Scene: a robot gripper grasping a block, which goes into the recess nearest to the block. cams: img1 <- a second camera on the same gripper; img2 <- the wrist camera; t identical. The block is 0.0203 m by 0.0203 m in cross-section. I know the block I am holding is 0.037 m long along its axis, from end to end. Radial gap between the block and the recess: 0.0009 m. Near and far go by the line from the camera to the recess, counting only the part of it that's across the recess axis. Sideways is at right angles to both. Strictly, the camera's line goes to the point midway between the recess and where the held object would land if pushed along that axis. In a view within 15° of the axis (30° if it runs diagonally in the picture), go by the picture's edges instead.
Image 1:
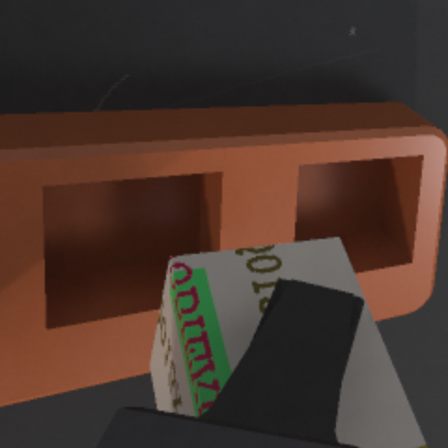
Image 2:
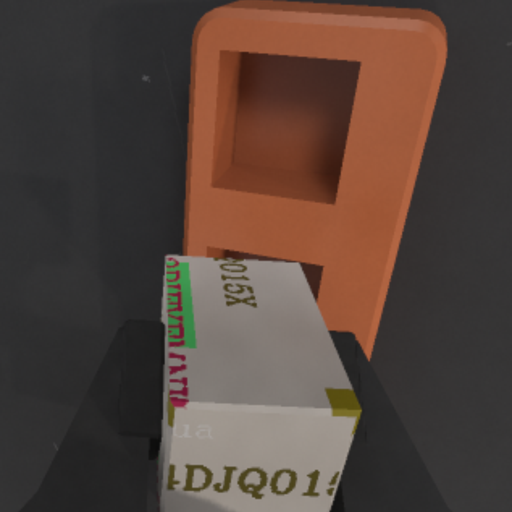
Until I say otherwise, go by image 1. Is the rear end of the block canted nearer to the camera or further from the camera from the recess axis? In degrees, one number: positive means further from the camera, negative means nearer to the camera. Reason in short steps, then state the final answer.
If it were straight, the block would be seen about 33° from end-on
It's seen about 52° from end-on
Its rear end leans 52 - 33 = 19° further from the camera, so its tip points nearer to the camera
So: 19
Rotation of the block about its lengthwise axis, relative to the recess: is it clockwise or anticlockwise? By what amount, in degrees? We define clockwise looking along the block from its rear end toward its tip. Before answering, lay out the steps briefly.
Across its tip, its midline runs from (163, 309) to (317, 285)
Matched to the recess, that would run from (163, 311) to (318, 282)
So it's rolled about 3° clockwise
So: Clockwise, 3°
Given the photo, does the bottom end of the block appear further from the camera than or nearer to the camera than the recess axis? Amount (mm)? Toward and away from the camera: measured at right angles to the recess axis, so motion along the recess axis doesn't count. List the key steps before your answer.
Image 1: tip at (245, 296), recess at (138, 247)
Image 2: tip at (224, 315), recess at (257, 308)
Let g be the gap along the axis, d the offset away from image 1's camera, and s the offset to the right in image 1
s ≈ 9.6 mm
In image 1 it looks 10.8 mm out along the axis: 0.45 g + 0.89 d - 0.07 s = 10.8
In image 2 it looks 3.4 mm out along the axis: 0.5 g - 0.5 d - 0.7 s = 3.4
Solving: g = 22.0 mm, d = 1.8 mm
So: Further, 1.8 mm
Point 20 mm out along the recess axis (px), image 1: (159, 314)
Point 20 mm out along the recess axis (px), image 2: (230, 361)
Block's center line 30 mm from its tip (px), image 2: (245, 438)
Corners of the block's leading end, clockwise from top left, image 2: (169, 256), (294, 264), (273, 367), (160, 362)
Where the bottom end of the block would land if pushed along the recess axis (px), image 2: (255, 261)
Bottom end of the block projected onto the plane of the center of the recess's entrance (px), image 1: (211, 229)
